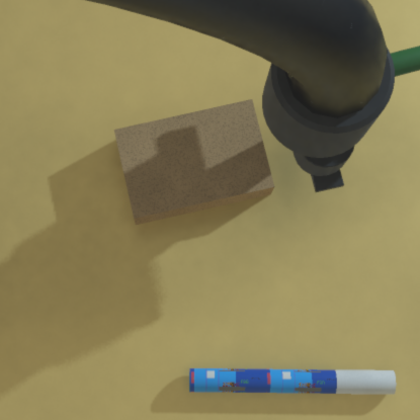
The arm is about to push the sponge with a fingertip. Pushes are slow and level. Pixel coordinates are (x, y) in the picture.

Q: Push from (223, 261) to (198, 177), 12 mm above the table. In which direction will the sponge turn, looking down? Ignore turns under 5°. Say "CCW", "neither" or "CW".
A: neither
